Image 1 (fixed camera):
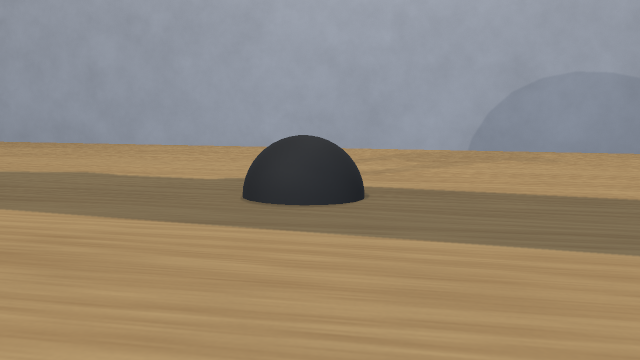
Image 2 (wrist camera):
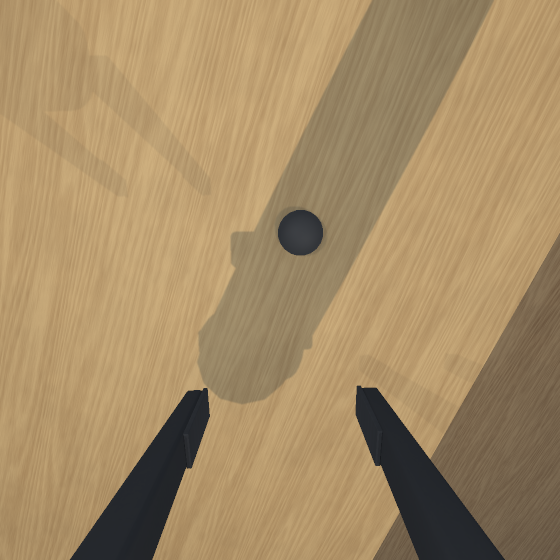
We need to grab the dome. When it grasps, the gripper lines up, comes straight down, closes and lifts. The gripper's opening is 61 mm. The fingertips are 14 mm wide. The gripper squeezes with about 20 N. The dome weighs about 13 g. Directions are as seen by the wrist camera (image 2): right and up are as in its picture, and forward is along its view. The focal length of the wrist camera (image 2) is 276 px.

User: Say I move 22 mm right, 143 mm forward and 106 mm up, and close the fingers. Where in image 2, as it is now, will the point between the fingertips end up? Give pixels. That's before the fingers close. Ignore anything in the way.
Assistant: (304, 220)

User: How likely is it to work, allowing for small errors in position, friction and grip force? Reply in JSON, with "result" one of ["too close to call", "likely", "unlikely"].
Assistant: {"result": "too close to call"}

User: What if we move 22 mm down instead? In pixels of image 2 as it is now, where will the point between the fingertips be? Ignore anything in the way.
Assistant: (282, 453)

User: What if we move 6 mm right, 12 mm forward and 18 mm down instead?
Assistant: (294, 428)

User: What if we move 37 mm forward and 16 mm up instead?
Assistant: (281, 342)
